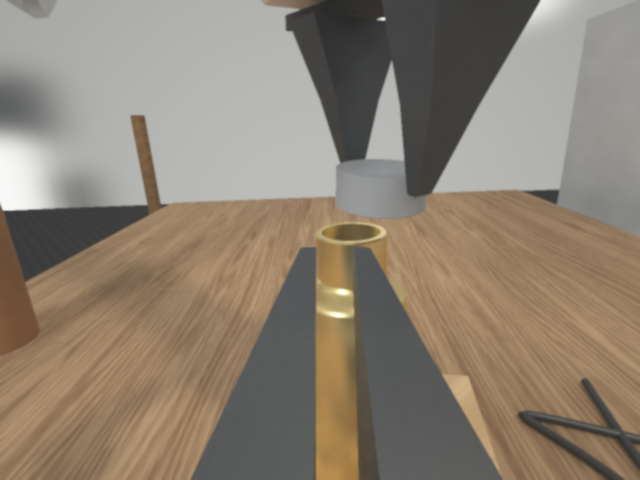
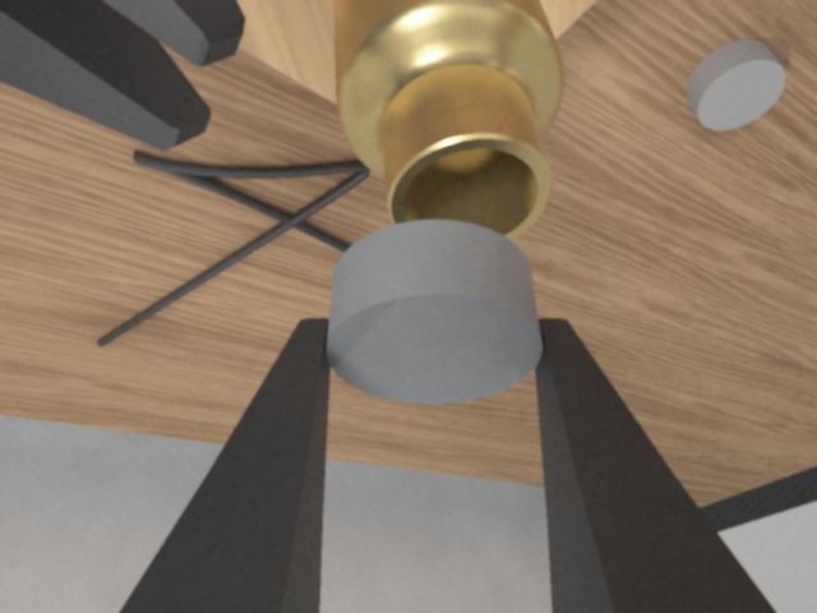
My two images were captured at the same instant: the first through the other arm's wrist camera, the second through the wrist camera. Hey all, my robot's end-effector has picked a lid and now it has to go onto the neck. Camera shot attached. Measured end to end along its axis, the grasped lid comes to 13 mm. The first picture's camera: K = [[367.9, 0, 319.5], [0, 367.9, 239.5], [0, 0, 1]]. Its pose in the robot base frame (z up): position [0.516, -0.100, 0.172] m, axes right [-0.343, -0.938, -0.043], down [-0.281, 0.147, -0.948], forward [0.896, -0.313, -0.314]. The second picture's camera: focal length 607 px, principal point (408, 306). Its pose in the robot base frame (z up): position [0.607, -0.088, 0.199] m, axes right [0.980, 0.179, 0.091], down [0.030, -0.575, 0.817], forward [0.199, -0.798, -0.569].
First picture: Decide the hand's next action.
Swing the lid's rear end 3 degrees left and 4 degrees away from the camera, pivoting on its leading end. Shift the lid 10.4 mm left and 1.2 mm away from the camera. Then slide it straight on.
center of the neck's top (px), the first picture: (351, 231)
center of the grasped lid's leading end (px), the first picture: (379, 204)
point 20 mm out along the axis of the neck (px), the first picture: (350, 177)
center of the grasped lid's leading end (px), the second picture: (431, 285)
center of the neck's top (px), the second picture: (470, 202)
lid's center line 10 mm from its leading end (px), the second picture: (433, 339)
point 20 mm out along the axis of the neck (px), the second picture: (491, 304)
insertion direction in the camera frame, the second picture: [-0.09, -0.82, 0.57]
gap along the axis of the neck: 10.4 mm
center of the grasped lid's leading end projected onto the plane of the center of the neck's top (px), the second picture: (424, 236)
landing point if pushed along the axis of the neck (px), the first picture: (379, 232)
